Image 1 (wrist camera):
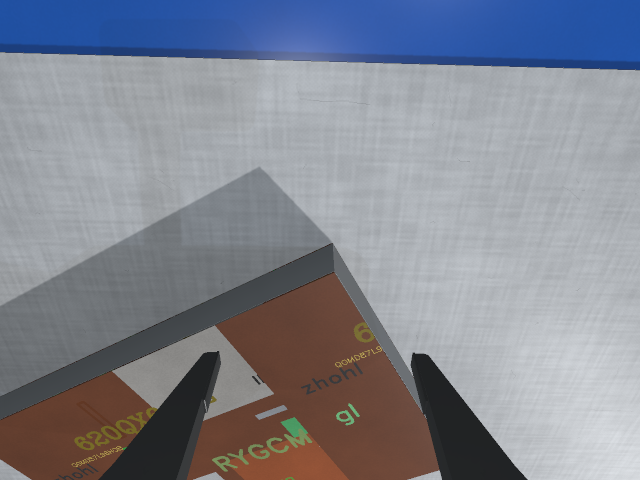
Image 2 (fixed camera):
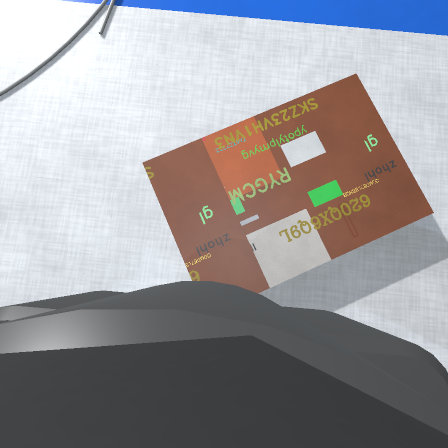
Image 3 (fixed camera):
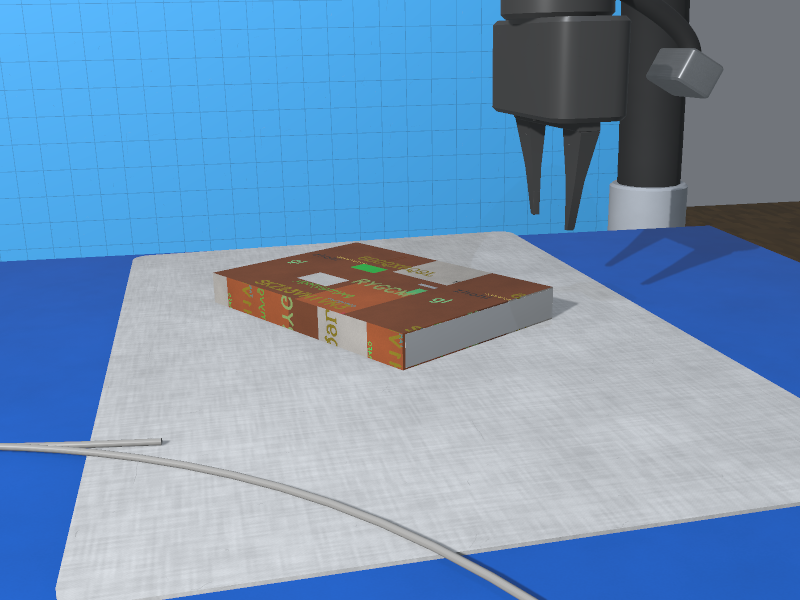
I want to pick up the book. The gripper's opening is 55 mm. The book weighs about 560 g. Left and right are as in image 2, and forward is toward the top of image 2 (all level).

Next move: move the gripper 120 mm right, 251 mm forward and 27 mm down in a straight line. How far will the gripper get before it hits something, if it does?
All the way
